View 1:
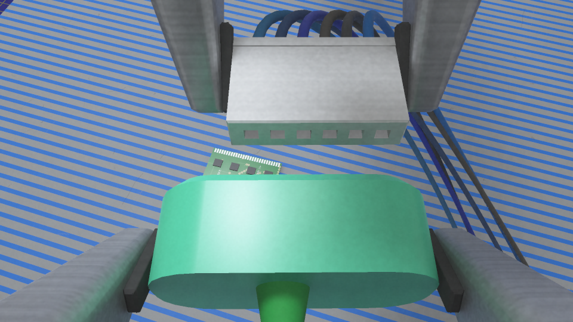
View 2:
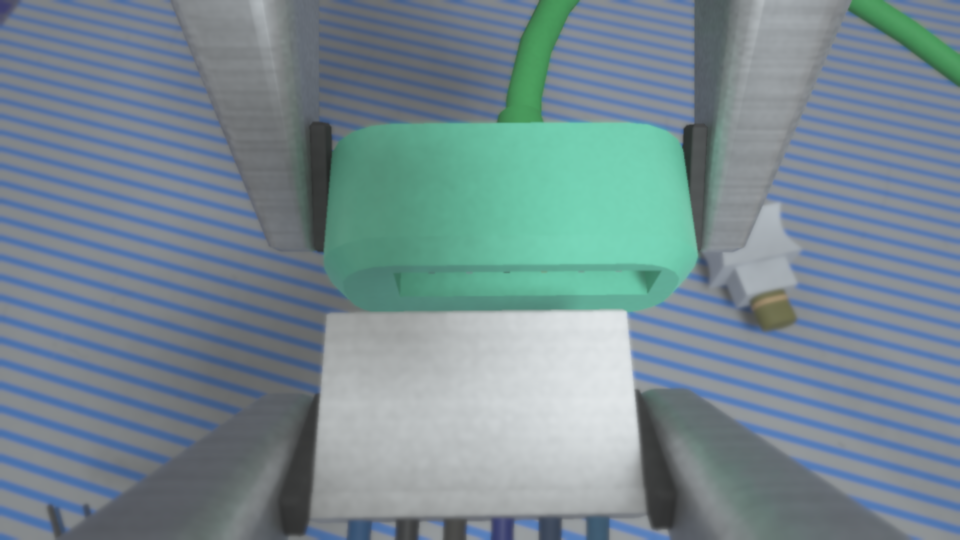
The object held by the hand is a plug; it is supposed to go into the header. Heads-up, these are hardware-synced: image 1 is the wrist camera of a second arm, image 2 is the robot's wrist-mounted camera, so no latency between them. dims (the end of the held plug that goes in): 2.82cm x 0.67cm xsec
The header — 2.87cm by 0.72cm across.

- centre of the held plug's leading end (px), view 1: [316, 134]
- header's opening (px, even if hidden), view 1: [283, 191]
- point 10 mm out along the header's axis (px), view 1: [283, 141]
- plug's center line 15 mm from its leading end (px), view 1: [313, 65]
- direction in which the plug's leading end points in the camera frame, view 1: [0.01, 0.85, -0.53]
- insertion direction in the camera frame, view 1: [0.01, 0.85, -0.53]
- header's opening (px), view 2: [526, 284]
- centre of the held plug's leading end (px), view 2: [477, 321]
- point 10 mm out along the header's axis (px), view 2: [529, 371]
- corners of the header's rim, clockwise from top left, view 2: [393, 272], [661, 270], [647, 294], [400, 296]
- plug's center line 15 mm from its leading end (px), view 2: [478, 479]
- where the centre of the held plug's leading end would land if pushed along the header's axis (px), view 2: [476, 259]
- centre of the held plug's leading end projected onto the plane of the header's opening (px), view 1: [318, 169]
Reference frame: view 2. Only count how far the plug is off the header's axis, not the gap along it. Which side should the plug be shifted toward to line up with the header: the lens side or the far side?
the far side
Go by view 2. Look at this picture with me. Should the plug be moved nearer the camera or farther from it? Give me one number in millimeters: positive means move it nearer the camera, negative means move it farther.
-7.0 mm
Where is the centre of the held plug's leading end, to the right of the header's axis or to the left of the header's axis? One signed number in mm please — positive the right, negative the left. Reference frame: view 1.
5.6
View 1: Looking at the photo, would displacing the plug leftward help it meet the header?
Yes
